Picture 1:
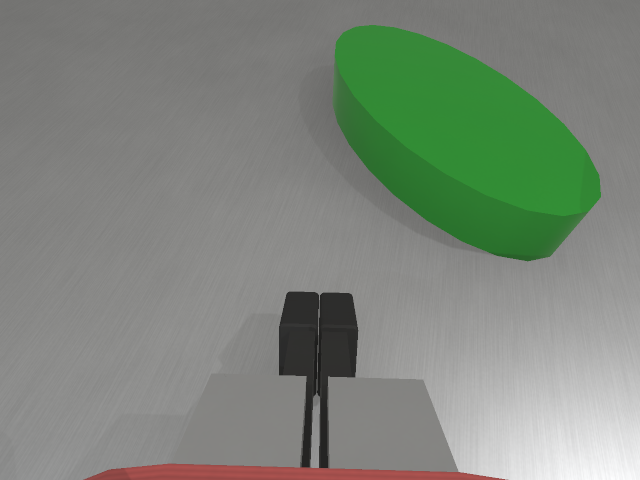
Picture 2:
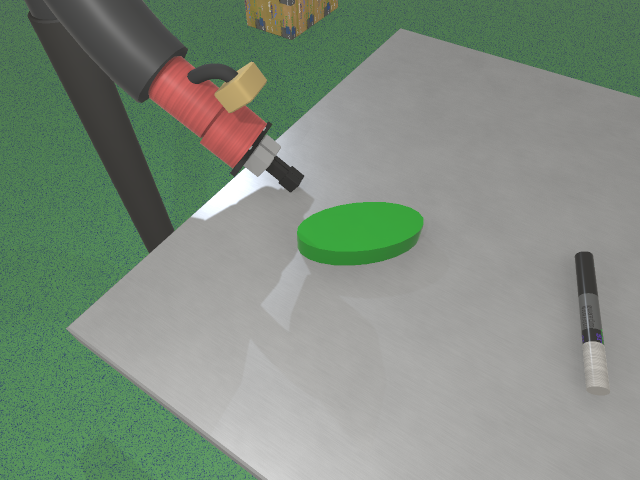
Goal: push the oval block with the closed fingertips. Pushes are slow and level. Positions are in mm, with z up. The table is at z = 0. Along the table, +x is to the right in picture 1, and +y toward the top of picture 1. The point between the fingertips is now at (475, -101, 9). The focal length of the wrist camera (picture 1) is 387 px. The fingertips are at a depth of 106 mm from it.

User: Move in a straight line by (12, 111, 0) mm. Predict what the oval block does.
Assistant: It slides, and turns clockwise by about 15° (seen from above).

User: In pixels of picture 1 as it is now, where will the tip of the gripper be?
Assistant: (346, 94)

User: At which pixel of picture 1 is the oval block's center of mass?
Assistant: (437, 123)

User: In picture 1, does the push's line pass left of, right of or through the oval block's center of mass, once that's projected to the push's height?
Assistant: Left of it
